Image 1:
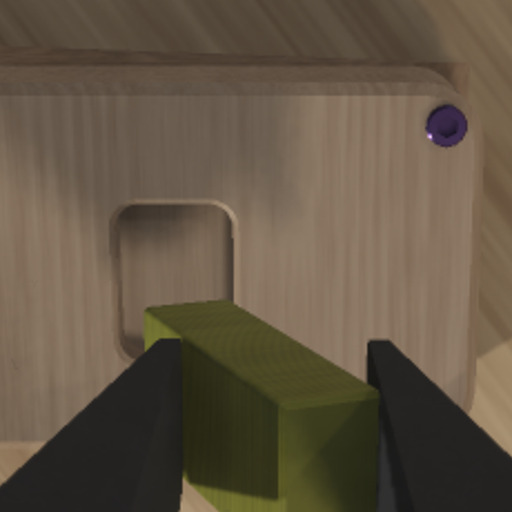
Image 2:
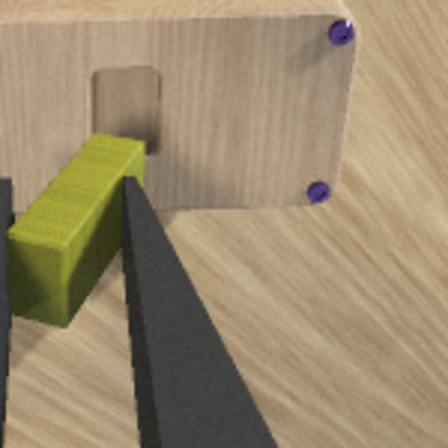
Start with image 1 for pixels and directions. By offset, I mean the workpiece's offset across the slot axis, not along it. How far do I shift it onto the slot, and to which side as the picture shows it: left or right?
3 mm to the left
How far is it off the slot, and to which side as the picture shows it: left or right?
3 mm to the right
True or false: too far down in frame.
True
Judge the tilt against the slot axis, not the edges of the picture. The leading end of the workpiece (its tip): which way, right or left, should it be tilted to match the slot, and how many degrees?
Right, 24°
